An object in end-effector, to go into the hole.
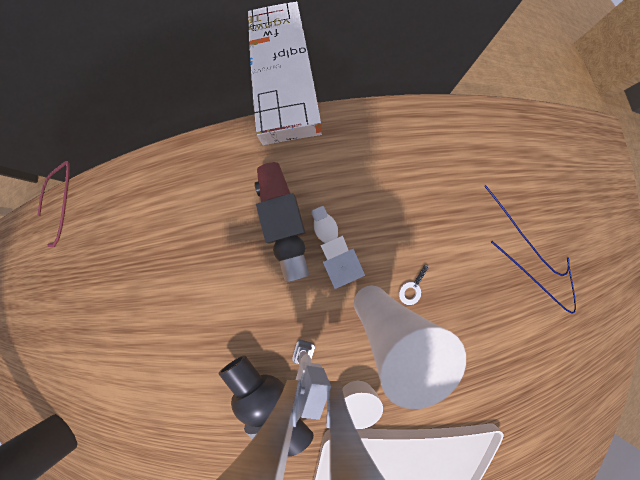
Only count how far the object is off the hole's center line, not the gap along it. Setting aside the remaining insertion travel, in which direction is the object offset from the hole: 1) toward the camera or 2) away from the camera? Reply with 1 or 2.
1
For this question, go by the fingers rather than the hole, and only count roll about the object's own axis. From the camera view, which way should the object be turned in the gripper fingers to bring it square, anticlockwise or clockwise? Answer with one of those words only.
anticlockwise
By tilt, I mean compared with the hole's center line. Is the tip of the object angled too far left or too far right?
Too far left
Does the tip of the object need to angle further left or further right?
Further right
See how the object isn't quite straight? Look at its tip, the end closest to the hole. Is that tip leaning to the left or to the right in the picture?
Left
